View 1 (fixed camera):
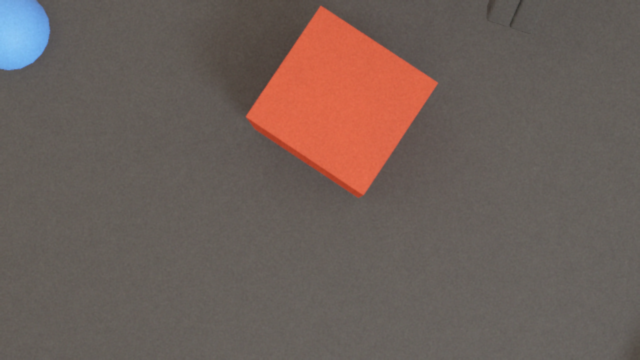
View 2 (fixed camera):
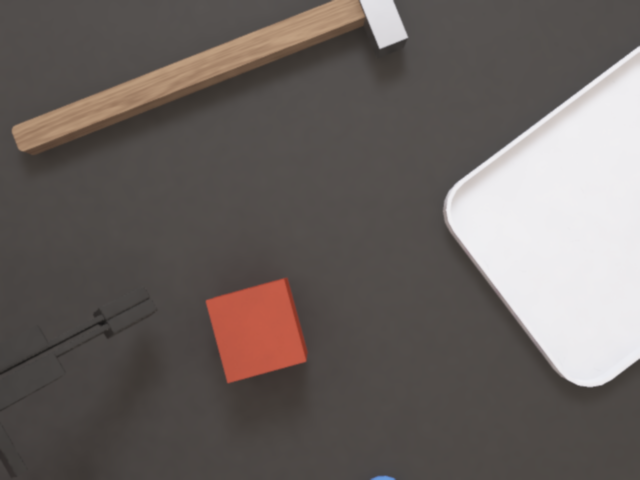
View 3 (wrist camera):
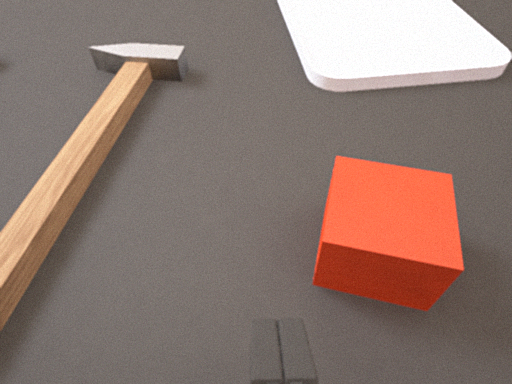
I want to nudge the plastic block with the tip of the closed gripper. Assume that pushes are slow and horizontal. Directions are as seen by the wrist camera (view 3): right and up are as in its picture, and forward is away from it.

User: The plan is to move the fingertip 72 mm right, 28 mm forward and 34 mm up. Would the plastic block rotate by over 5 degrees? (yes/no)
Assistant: yes

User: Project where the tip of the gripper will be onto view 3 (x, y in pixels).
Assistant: (437, 232)

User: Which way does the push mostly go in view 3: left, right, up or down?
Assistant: right

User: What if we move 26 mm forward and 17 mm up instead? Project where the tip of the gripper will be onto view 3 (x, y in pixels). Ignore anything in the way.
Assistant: (273, 274)

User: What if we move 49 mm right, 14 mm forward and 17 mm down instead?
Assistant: (397, 364)

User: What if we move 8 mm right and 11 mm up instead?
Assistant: (298, 306)

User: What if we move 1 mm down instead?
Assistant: (278, 339)

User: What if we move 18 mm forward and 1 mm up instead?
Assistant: (274, 316)
